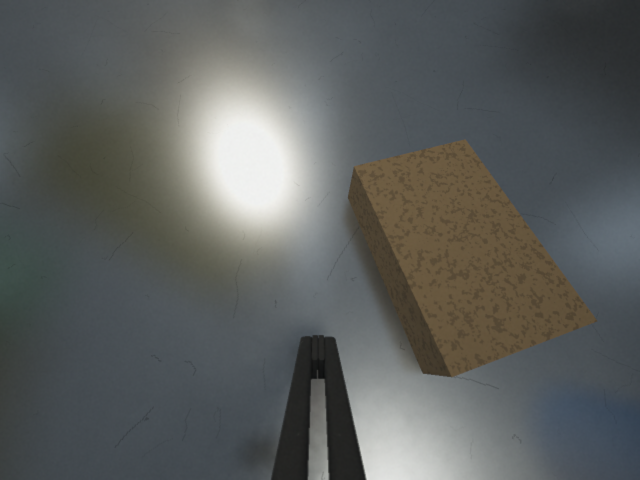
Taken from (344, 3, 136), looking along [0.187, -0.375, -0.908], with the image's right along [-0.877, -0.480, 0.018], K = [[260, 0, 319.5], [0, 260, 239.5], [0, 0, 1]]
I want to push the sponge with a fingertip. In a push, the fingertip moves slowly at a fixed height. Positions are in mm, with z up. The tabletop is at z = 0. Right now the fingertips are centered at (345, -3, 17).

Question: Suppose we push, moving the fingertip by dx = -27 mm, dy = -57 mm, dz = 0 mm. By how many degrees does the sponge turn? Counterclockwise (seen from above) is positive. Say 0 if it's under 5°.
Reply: 0
